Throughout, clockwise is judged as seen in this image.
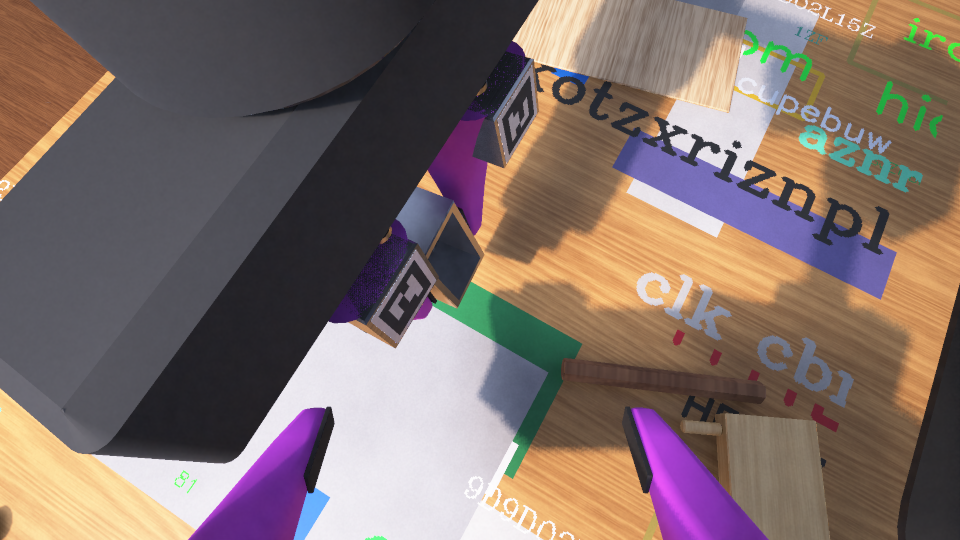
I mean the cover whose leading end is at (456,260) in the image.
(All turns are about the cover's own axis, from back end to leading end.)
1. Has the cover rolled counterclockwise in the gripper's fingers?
Yes
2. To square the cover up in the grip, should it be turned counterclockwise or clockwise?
Clockwise
